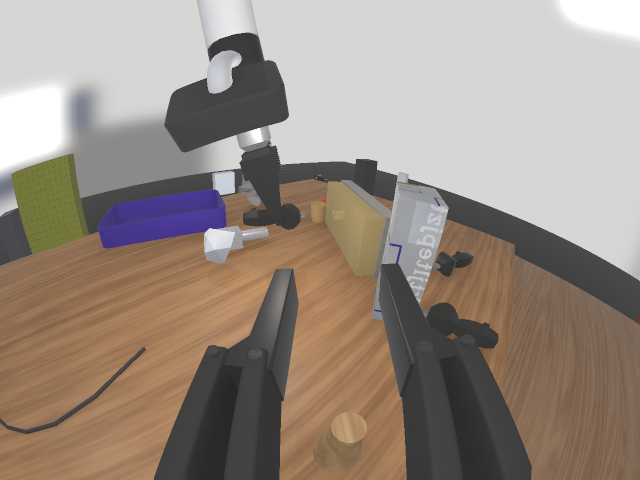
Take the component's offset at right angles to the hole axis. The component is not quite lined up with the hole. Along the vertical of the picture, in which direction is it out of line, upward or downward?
Downward

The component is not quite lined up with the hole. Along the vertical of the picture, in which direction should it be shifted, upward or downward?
Upward

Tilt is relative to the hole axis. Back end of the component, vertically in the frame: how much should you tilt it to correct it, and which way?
2°, up
